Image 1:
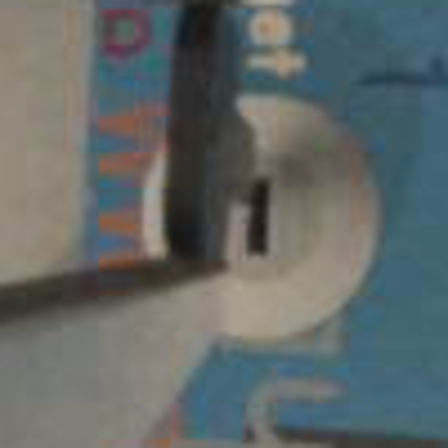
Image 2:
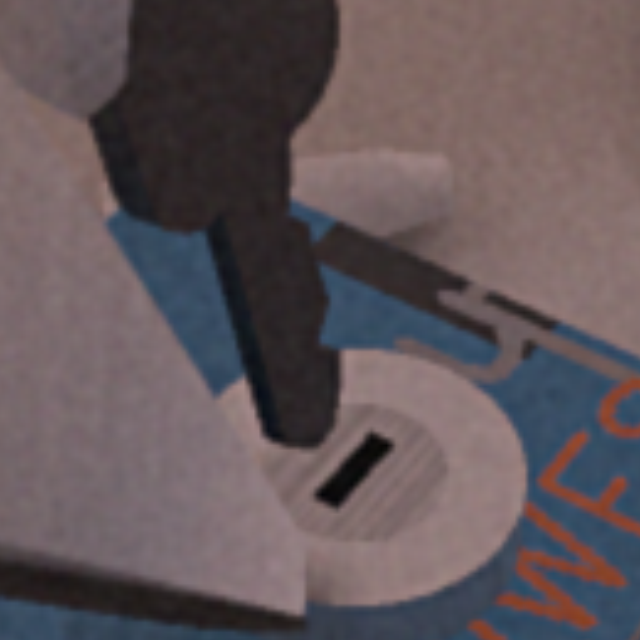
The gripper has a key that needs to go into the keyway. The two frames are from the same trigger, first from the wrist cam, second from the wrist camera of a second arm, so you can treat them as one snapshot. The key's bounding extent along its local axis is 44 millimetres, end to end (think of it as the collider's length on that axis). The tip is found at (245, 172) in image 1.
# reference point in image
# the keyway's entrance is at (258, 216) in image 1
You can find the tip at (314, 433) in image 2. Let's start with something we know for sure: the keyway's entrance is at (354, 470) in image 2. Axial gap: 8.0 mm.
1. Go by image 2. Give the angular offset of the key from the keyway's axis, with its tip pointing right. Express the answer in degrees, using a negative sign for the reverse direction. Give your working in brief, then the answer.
Tip at (314, 433)
30 mm back along its center line: (228, 99)
If it were straight, that would be at (310, 88)
The difference has a component of 81.9 px left
At about 16.93 px/mm, that's 81.9 / 16.93 = 4.8 mm
Its back end leans asin(4.8 / 30) = 9° that way, so its tip points right
Answer: 9

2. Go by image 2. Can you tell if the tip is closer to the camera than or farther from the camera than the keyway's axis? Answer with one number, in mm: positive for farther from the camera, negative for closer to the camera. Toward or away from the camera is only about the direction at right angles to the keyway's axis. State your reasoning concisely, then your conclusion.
Image 2: tip at (314, 433), keyway at (354, 470)
Image 1: tip at (245, 172), keyway at (258, 216)
Let g be the gap along the axis, d the offset away from image 2's camera, and s the offset to the right in image 2
s ≈ -2.8 mm
In image 2 it looks 2.5 mm out along the axis: 0.67 g + 0.74 d + 0.01 s = 2.5
In image 1 it looks -4.5 mm across the axis (down is positive): 0.94 d + 0.34 s = -4.5
Solving: g = 7.9 mm, d = -3.8 mm
Answer: -3.8

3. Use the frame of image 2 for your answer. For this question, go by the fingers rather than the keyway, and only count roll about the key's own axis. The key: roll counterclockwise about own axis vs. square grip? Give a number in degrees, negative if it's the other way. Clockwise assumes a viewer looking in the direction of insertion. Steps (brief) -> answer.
Across its tip, its midline runs from (302, 429) to (326, 438)
Square in the fingers, that would run from (302, 429) to (326, 438)
So it's rolled about 0°
Answer: 0
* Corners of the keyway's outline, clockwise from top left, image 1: (249, 177), (271, 178), (267, 255), (245, 254)
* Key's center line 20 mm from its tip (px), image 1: (224, 152)
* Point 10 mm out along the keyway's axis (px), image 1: (236, 220)
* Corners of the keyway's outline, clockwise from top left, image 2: (371, 431), (397, 444), (337, 511), (310, 498)
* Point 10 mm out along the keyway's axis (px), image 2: (355, 375)
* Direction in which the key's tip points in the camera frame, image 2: [0.14, 0.62, 0.77]
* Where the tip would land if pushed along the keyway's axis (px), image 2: (315, 509)
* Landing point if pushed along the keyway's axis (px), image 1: (262, 171)

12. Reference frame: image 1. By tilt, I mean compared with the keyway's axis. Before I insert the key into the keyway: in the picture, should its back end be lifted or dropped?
Dropped

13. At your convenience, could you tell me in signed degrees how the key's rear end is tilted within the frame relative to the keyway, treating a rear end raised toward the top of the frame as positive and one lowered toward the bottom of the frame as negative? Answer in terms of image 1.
+6°
